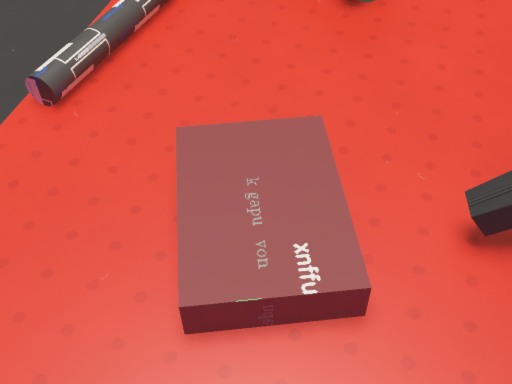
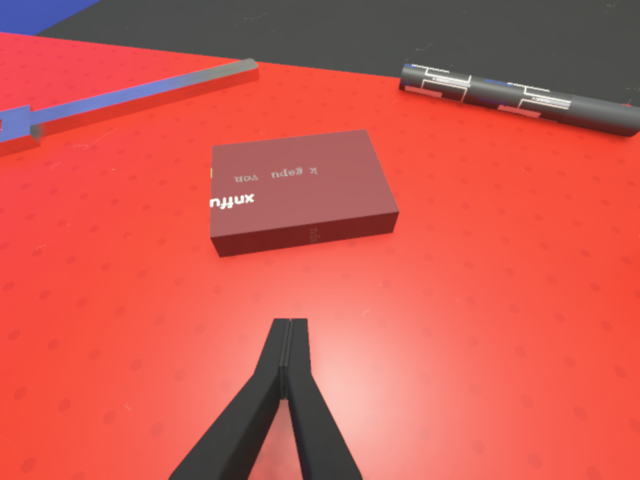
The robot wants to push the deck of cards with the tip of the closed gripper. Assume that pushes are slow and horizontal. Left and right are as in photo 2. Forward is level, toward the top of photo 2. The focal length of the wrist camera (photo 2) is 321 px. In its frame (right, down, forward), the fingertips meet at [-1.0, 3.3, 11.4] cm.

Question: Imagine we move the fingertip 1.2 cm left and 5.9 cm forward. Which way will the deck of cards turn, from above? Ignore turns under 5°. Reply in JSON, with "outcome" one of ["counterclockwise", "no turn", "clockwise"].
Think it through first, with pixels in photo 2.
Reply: The push goes from [291, 333] to [271, 205].
In photo 2, it goes mostly up.
The center of mass is at [299, 187]. Projected to the push's height, it's at [298, 182].
The push's line passes left of the center of mass.
Pushing up, left of the center of mass, turns it clockwise.
Answer: {"outcome": "clockwise"}

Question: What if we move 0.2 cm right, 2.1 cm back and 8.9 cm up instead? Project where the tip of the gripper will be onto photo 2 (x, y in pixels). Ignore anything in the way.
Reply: [227, 247]
